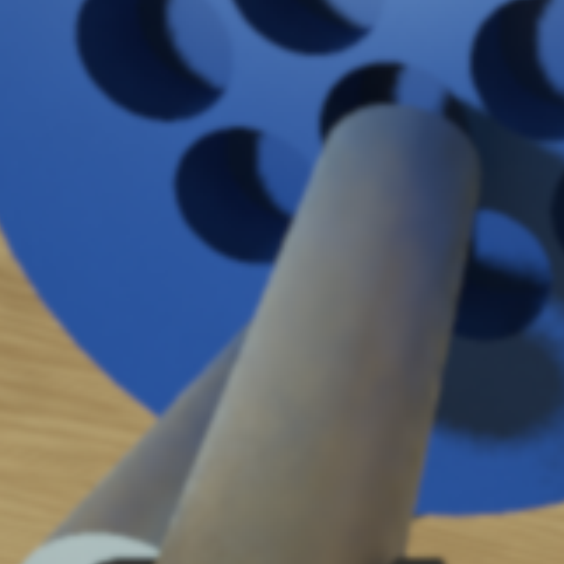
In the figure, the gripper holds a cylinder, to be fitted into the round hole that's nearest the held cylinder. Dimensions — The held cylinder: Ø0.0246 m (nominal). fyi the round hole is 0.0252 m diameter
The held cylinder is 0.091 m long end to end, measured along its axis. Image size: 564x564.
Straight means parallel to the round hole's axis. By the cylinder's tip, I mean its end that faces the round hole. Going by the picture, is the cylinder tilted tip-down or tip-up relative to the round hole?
tip-up
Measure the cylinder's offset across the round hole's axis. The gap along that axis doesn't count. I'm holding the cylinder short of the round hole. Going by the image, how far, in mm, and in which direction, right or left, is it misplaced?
2.7 mm, right
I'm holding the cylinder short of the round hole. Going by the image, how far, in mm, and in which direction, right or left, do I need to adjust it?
2.7 mm, left
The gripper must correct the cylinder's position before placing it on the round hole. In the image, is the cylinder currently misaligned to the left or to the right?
To the right
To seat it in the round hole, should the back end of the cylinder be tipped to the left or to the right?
left
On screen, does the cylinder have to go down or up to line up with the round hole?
Up
